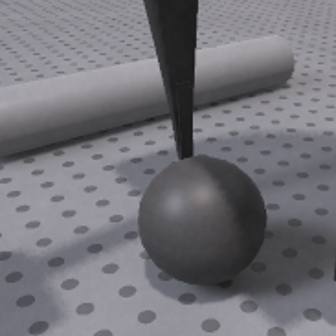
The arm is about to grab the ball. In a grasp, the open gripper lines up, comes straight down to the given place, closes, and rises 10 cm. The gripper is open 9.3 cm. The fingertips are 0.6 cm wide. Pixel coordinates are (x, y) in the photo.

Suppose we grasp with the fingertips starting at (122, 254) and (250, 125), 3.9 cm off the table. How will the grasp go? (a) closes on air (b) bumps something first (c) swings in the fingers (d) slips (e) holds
d
